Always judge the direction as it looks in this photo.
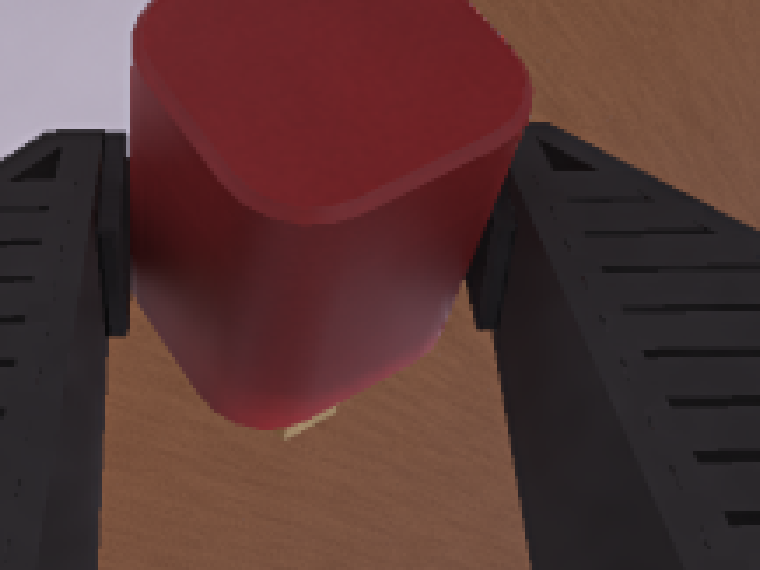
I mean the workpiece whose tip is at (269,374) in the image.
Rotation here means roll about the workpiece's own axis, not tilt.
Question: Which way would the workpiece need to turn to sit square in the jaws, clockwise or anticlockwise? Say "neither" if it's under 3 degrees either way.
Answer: clockwise
